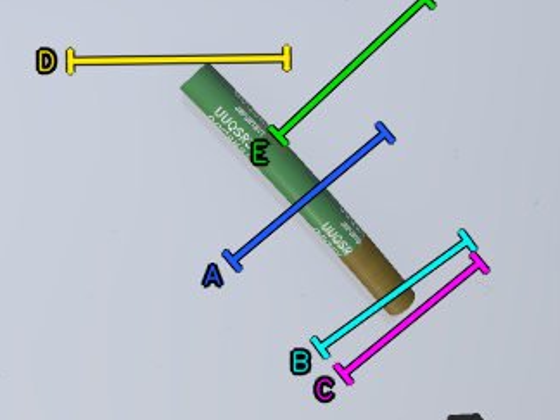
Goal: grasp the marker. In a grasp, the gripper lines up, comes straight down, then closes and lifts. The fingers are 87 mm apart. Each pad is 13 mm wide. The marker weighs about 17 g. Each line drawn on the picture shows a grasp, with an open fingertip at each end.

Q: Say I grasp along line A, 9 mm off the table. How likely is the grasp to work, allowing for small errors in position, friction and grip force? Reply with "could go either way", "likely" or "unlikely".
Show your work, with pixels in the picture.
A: Open fingertips: (232, 260) and (385, 132)
Way in: clear.
The fingers overlap it by 8 mm from their tips.
Width at the pads: 15 mm
Once gripped, the pads press on it about 5° from head-on.
Weight: about 17 g
Center of mass: (308, 195), 0 mm horizontally from the middle of where it's gripped
The pads can hold that.
Answer: likely
